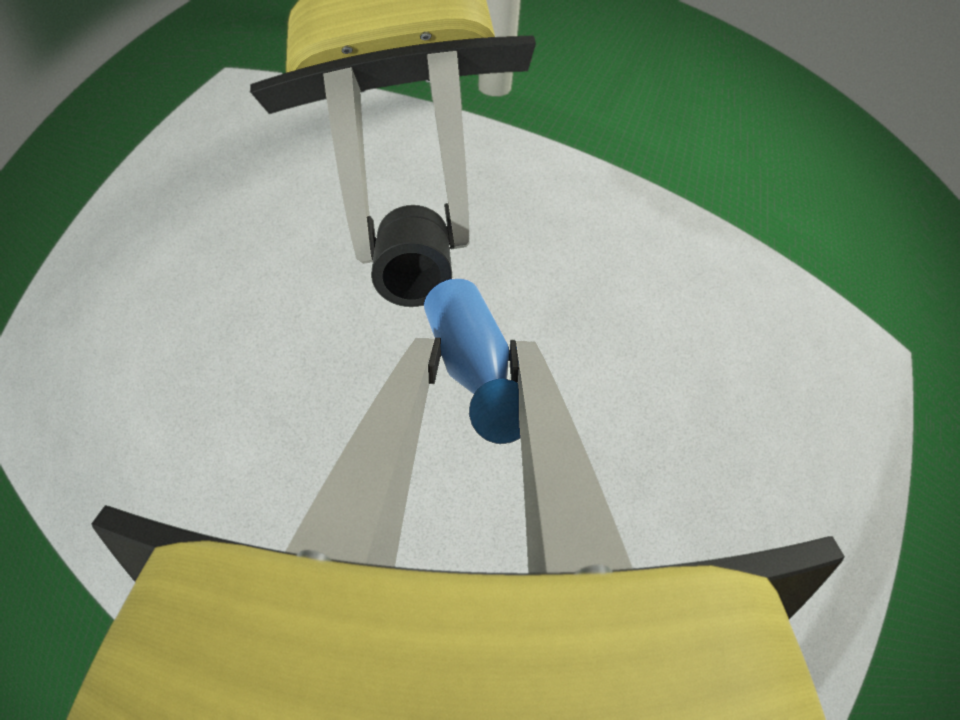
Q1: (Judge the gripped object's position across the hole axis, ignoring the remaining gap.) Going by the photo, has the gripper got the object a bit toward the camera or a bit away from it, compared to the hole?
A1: A bit away from the camera, 7.0 mm.

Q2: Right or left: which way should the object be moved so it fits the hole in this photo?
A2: left

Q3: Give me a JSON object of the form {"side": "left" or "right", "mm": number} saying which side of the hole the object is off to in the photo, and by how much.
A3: {"side": "right", "mm": 14.4}

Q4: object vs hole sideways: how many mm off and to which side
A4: 14.4 mm, right

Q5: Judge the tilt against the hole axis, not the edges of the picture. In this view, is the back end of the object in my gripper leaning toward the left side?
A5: No

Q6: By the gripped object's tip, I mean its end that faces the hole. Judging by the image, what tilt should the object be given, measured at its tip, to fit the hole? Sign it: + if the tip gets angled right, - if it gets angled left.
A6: 12.5°

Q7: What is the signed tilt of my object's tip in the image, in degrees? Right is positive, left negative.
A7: -12.5°
